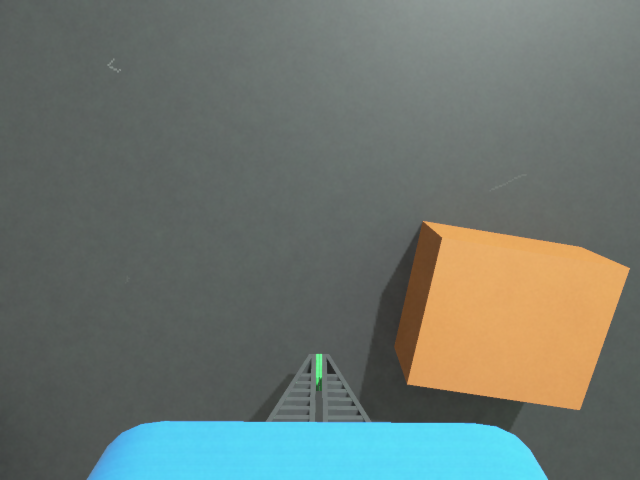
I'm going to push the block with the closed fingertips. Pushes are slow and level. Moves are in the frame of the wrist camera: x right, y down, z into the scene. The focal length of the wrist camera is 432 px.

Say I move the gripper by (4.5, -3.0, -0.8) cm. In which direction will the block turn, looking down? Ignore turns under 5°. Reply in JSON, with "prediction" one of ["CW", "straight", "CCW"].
{"prediction": "CW"}
